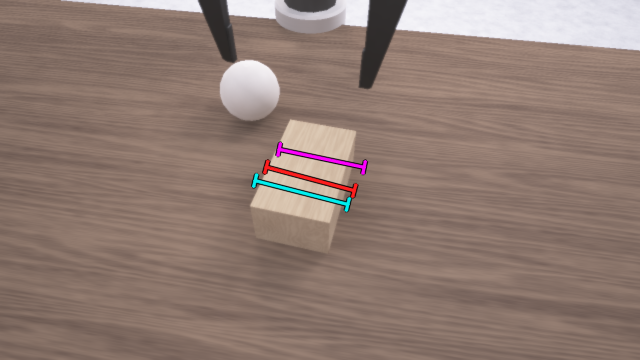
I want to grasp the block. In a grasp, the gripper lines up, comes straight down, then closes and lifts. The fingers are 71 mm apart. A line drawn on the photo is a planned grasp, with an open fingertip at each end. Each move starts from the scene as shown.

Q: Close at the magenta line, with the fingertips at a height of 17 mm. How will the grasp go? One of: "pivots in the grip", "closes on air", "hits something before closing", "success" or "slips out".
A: success

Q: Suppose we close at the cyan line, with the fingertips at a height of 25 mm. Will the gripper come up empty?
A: No

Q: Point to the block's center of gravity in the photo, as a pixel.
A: (308, 182)
